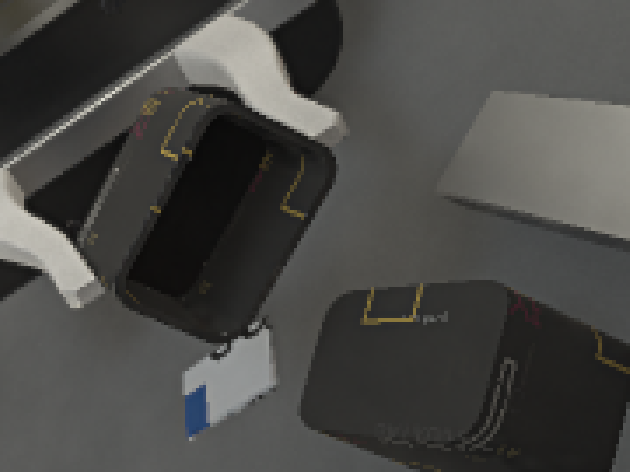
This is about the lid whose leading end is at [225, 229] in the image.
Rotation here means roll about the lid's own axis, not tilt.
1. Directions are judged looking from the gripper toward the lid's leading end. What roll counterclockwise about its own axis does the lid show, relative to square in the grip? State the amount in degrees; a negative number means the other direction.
-31
